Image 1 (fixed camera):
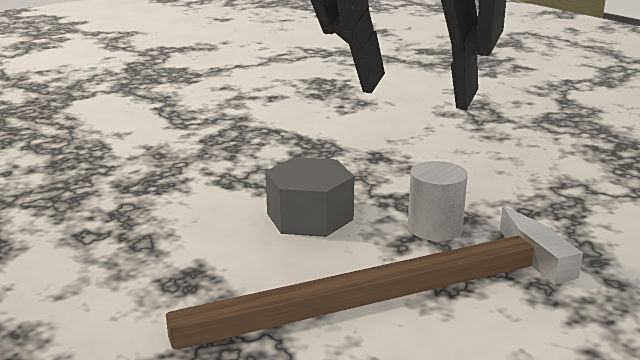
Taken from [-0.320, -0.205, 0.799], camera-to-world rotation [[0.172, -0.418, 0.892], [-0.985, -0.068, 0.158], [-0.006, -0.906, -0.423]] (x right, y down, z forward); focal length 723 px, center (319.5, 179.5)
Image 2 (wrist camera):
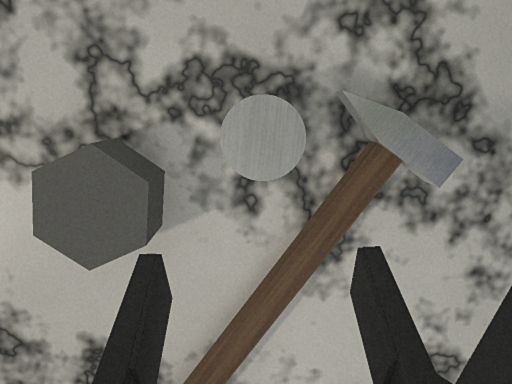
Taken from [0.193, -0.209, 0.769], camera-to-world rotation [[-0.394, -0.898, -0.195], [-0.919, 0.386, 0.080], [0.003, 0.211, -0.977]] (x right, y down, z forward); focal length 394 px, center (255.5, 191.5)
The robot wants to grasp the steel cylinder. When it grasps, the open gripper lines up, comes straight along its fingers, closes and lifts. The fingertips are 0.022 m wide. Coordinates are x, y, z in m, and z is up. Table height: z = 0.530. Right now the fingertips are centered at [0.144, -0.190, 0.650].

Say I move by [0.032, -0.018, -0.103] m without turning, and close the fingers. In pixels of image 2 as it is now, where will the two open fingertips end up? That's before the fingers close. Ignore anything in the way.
[211, 138] and [318, 134]

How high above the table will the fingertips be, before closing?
0.016 m

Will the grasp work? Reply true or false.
true

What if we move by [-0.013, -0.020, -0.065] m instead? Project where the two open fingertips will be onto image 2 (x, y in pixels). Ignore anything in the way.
[245, 228] and [369, 224]

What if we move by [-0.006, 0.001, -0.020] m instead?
[183, 268] and [343, 263]

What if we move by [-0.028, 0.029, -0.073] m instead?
[171, 284] and [285, 280]

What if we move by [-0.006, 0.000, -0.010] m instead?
[179, 279] and [351, 273]

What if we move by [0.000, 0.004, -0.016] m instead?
[166, 262] and [331, 257]

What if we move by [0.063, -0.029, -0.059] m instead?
[194, 69] and [333, 64]

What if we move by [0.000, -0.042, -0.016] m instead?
[284, 214] and [453, 208]

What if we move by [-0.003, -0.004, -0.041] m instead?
[200, 239] and [341, 234]
